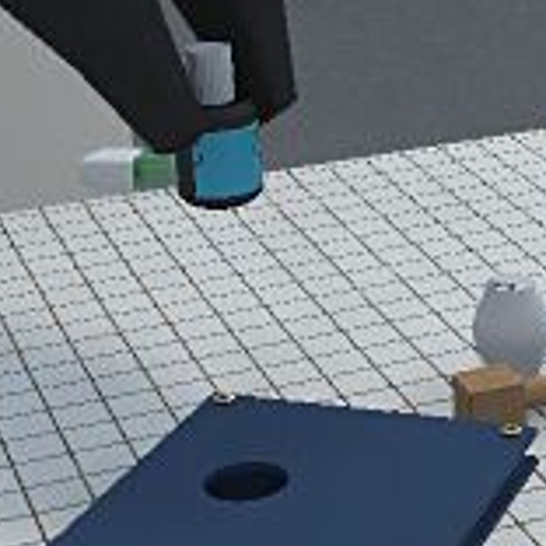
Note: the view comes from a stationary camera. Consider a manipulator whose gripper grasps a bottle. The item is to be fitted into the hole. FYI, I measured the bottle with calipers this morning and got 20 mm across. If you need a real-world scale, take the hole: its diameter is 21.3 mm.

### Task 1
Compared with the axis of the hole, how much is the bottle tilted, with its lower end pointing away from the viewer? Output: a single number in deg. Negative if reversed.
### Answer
+1

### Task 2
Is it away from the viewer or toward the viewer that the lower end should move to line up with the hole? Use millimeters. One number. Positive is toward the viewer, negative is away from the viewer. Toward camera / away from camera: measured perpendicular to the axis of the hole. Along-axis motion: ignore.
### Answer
+2.4

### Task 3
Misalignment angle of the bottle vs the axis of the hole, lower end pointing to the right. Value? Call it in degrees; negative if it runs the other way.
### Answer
-1

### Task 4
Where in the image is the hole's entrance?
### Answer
(246, 481)

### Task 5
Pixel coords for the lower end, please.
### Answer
(221, 197)

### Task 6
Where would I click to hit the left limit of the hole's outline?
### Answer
(202, 486)

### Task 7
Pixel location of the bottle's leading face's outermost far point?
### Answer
(220, 186)

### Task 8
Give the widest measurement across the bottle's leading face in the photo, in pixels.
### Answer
69

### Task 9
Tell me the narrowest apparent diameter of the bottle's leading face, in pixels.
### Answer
23

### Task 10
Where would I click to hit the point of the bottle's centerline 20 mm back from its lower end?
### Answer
(214, 116)

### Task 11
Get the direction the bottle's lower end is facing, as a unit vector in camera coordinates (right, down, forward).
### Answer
[0.00, 0.91, 0.41]

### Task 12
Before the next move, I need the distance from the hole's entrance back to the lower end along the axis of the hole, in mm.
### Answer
73.6

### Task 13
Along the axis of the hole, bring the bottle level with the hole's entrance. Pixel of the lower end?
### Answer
(249, 476)

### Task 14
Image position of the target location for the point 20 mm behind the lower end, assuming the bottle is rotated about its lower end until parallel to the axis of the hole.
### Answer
(213, 116)
